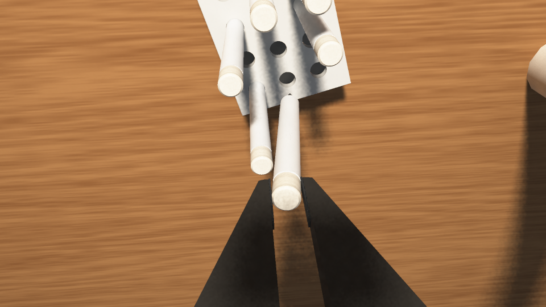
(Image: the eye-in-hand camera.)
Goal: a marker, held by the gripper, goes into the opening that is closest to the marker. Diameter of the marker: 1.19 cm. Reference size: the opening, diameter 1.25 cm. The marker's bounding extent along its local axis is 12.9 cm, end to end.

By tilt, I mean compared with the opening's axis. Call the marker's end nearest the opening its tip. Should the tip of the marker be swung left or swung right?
It should be swung left.
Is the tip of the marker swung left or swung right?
It's swung right.
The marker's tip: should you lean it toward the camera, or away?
toward
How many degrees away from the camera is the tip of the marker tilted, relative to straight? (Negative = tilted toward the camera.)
6°
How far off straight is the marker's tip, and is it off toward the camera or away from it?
6°, away from the camera
